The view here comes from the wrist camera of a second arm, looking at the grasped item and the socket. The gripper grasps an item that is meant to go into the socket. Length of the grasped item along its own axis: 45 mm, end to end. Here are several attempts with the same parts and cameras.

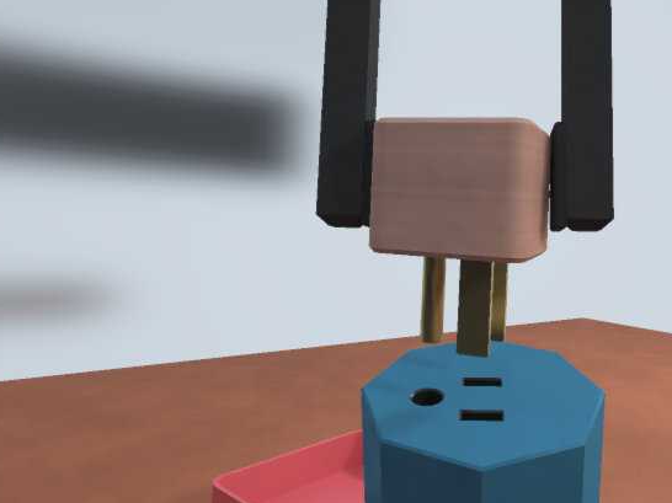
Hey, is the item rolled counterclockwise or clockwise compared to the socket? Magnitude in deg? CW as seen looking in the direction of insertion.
Clockwise, 16°

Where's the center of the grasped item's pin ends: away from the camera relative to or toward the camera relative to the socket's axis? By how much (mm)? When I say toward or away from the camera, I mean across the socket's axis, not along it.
Away, 4.0 mm

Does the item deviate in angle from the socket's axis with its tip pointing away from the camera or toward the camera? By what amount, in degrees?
Toward, 10°
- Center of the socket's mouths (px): [456, 397]
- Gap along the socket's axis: 9.5 mm

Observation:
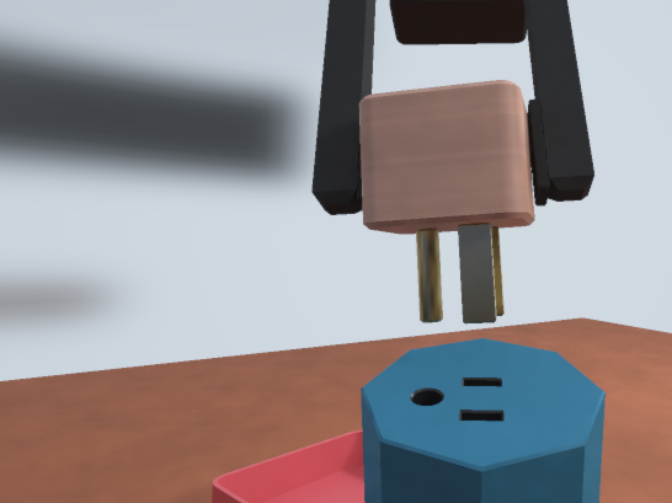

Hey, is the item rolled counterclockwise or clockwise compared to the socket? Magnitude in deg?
Clockwise, 8°

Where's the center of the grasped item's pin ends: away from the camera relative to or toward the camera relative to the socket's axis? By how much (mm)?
Away, 3.1 mm

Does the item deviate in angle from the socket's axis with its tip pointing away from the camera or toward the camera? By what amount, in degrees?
Toward, 17°
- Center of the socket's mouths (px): [456, 397]
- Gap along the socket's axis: 15.1 mm

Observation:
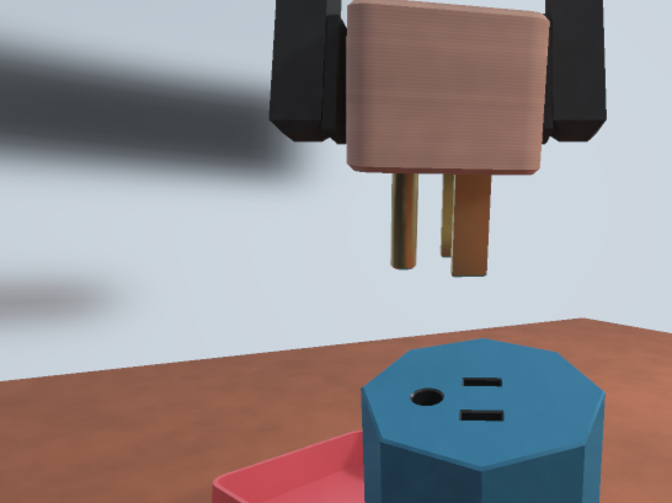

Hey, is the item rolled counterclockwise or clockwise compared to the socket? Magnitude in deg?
Counterclockwise, 13°

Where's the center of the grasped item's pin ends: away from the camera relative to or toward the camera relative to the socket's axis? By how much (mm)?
Toward, 2.4 mm

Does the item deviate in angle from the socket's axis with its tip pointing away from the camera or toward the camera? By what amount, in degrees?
0°
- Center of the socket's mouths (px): [456, 397]
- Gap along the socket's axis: 28.1 mm

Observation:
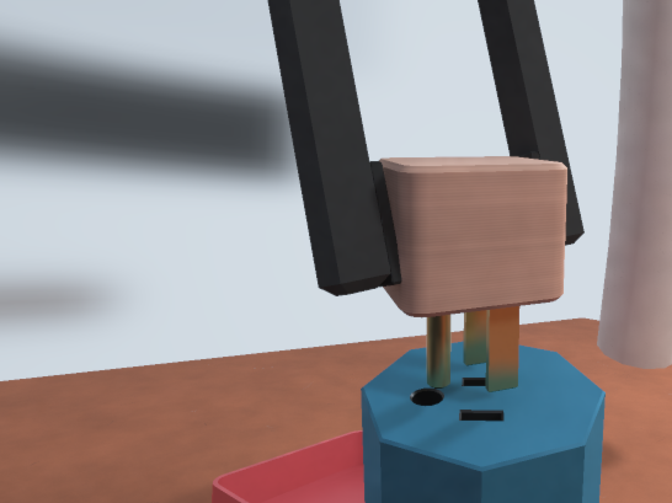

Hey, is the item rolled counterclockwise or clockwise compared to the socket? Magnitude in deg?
Counterclockwise, 22°

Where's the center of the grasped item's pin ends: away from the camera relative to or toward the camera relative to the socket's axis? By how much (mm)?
Away, 2.0 mm

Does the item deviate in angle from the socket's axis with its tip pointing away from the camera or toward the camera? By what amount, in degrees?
Toward, 2°
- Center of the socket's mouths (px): [456, 397]
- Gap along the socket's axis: 2.8 mm

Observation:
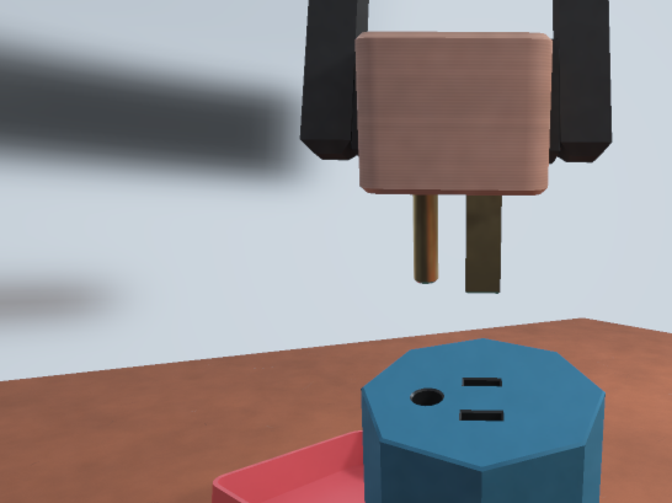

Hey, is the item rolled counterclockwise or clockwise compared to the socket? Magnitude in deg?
0°

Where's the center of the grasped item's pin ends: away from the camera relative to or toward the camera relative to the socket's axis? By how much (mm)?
0.0 mm

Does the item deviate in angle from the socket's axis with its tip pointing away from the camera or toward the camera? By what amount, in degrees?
0°
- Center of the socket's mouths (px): [456, 397]
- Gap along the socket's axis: 24.4 mm

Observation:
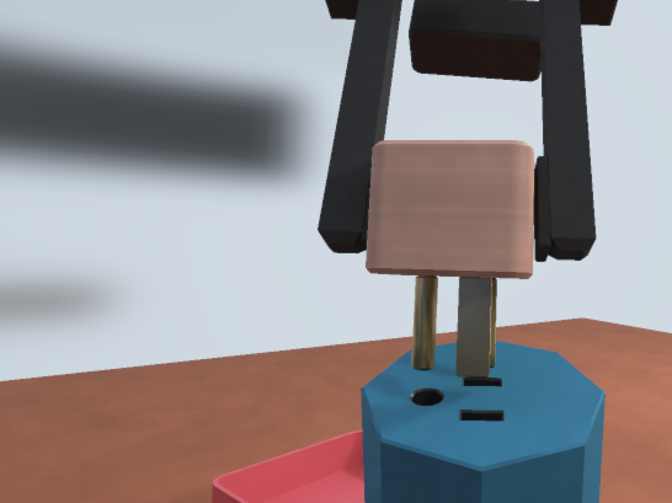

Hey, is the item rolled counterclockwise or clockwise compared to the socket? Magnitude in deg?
Clockwise, 6°

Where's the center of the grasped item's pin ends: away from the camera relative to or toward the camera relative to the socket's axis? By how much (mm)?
Away, 1.6 mm

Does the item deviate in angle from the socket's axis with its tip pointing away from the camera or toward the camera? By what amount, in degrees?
Toward, 18°
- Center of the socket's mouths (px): [456, 397]
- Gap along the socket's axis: 5.0 mm

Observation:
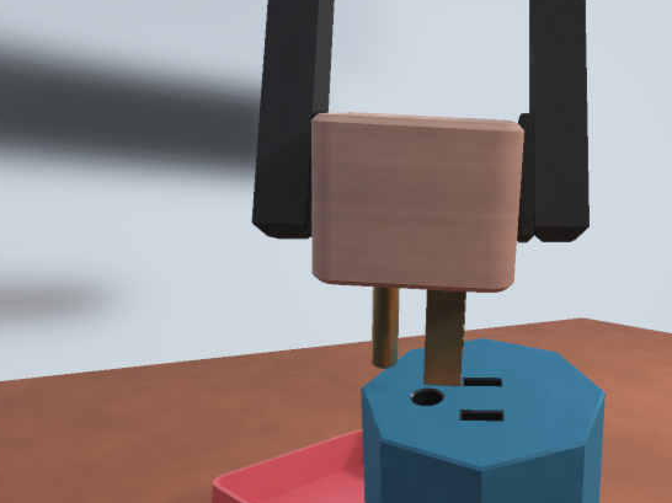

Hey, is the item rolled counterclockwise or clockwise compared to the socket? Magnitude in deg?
0°

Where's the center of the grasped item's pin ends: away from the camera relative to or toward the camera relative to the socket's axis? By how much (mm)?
Toward, 8.2 mm

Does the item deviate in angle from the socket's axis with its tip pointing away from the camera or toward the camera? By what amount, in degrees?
0°
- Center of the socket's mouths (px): [456, 397]
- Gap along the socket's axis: 11.2 mm

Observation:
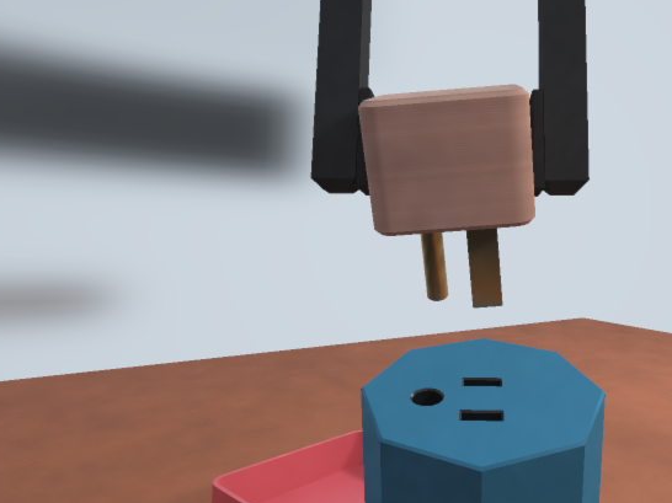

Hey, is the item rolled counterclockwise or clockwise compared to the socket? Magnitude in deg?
Counterclockwise, 1°

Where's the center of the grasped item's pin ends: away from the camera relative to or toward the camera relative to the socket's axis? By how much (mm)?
Away, 14.8 mm

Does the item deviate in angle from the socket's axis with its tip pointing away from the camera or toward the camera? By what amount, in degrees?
Away, 4°
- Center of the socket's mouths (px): [456, 397]
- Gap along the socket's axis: 16.1 mm
